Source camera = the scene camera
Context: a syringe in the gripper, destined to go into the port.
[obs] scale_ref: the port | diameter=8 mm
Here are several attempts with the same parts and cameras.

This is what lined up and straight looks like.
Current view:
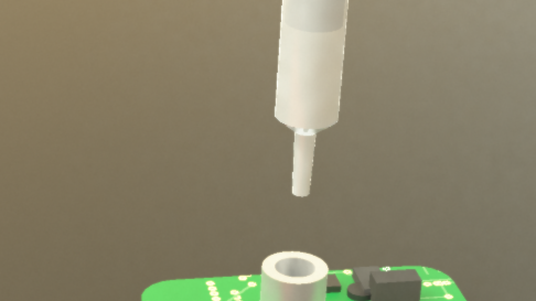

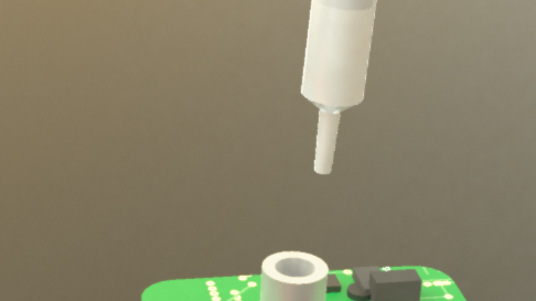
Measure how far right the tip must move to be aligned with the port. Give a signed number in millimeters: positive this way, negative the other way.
-4
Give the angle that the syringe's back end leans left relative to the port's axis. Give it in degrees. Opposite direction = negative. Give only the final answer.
-2
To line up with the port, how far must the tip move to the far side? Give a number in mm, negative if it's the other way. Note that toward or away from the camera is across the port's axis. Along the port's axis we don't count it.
-6
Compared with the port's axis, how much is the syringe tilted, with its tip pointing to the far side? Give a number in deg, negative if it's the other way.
-1
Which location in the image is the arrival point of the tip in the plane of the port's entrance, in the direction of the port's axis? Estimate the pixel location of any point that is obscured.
[315, 254]

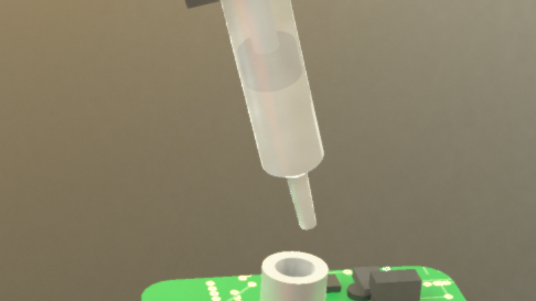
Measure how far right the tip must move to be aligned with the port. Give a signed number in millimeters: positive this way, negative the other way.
-2
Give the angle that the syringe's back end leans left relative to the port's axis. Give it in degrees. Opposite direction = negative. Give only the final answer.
14
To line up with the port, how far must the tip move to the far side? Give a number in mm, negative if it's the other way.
-1
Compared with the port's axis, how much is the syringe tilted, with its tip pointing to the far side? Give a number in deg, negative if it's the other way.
11
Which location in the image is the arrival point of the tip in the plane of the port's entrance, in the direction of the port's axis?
[304, 266]

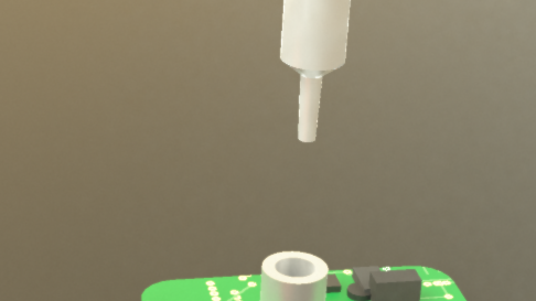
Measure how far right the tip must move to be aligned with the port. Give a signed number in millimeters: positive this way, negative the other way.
0
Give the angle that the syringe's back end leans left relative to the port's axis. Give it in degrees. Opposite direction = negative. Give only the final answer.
0
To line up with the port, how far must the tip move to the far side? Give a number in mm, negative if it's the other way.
1
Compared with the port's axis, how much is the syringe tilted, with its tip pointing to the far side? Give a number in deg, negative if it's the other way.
0
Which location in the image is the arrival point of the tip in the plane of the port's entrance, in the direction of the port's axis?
[296, 271]
